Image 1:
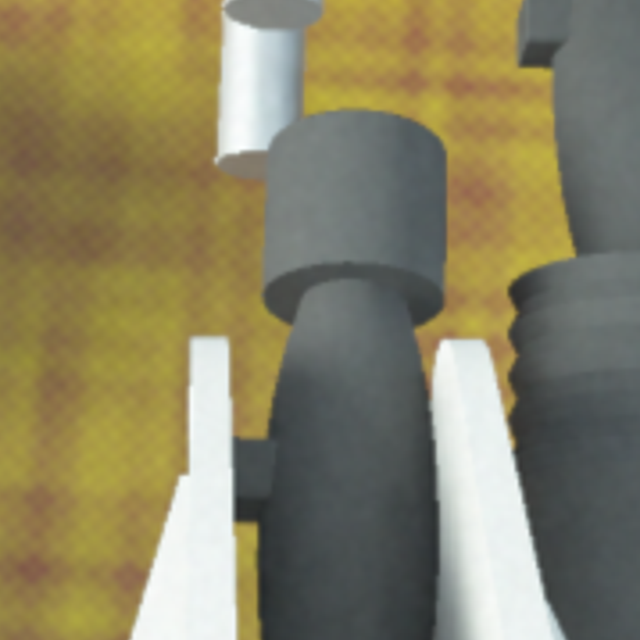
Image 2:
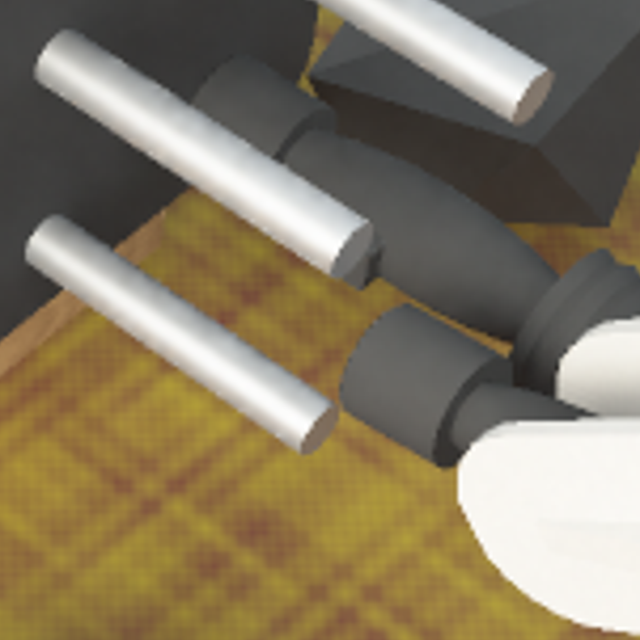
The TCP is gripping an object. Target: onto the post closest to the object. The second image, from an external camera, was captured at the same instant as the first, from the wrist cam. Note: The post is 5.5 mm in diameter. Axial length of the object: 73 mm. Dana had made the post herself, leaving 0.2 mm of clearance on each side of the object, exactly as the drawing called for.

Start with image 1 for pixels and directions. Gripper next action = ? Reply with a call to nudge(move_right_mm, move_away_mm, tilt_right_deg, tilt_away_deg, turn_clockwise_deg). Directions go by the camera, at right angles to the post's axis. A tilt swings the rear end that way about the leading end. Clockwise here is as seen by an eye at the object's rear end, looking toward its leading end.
nudge(-6.2, 5.4, 0, 7, 0)
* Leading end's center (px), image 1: (356, 149)
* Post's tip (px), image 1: (259, 165)
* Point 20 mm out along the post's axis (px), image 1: (246, 466)
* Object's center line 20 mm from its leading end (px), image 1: (350, 450)
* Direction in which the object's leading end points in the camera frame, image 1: [0.06, -0.91, 0.42]
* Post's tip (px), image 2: (320, 430)
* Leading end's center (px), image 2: (377, 358)
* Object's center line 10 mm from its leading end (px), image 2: (470, 411)
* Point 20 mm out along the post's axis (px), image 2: (503, 557)
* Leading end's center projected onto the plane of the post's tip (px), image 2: (370, 353)
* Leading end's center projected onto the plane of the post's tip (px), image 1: (357, 138)
